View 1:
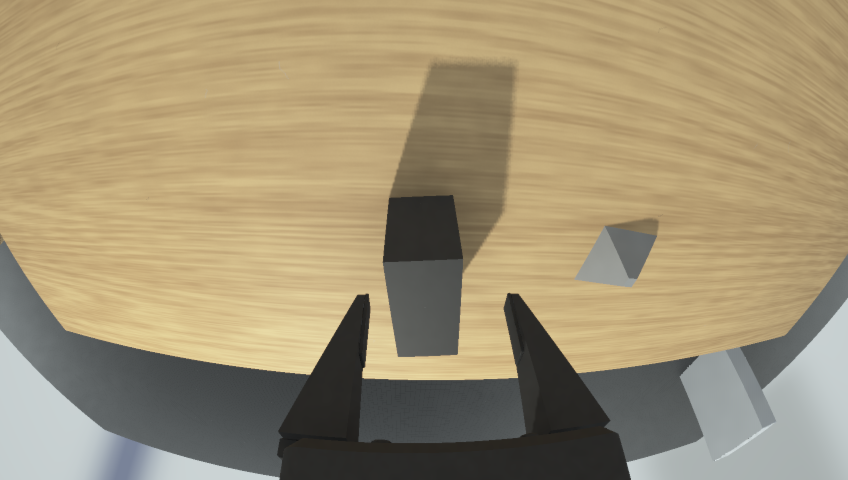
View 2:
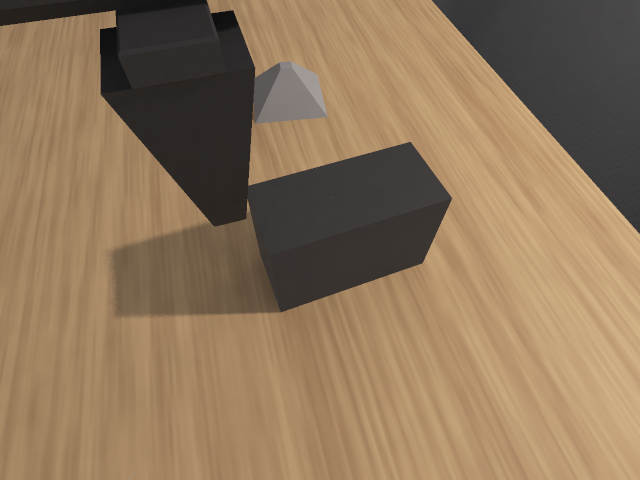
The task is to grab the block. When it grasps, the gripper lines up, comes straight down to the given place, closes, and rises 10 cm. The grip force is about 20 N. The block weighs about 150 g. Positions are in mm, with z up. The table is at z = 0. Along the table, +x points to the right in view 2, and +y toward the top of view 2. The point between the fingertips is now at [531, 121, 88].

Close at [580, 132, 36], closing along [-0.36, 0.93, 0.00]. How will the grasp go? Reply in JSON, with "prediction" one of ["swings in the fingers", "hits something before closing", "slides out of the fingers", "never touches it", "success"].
{"prediction": "success"}
